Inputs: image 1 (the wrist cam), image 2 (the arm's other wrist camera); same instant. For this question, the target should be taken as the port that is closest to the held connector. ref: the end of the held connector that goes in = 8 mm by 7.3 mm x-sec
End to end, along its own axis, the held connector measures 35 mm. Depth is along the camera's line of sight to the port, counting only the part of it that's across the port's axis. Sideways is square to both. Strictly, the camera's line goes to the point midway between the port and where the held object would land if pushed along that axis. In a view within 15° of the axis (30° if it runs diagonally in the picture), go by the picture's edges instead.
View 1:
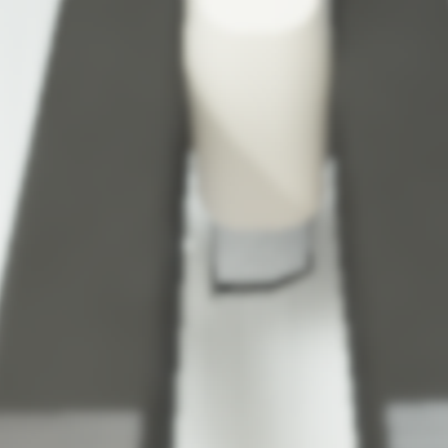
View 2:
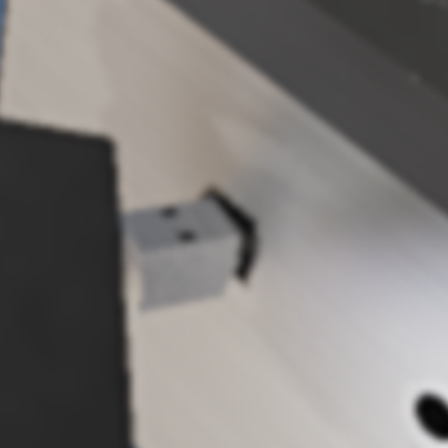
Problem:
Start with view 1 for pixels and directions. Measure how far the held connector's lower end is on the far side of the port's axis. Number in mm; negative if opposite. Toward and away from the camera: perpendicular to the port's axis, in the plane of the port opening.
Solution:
-0.8
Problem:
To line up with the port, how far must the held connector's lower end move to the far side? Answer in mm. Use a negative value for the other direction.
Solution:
+0.8
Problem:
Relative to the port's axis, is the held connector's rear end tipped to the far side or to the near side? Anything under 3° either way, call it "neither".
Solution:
Far side
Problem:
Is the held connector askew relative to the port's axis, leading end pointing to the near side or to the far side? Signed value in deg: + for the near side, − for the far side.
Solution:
+10
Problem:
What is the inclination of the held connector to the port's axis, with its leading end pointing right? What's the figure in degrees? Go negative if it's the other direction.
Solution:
-11
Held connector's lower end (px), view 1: (261, 238)
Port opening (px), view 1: (260, 237)
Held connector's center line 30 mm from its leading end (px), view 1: (258, 14)
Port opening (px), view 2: (225, 232)
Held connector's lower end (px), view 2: (216, 243)
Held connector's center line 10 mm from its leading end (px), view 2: (128, 257)
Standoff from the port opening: 2.1 mm
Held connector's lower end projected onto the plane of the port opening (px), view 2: (231, 235)
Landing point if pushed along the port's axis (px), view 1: (264, 246)
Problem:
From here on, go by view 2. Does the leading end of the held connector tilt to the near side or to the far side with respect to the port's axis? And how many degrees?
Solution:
Near side, 1°
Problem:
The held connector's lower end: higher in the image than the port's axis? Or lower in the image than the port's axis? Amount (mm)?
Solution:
Lower, 0.5 mm
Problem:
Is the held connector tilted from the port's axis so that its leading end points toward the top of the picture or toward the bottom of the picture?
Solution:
Down
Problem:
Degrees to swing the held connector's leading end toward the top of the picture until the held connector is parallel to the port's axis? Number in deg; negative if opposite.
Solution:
+15
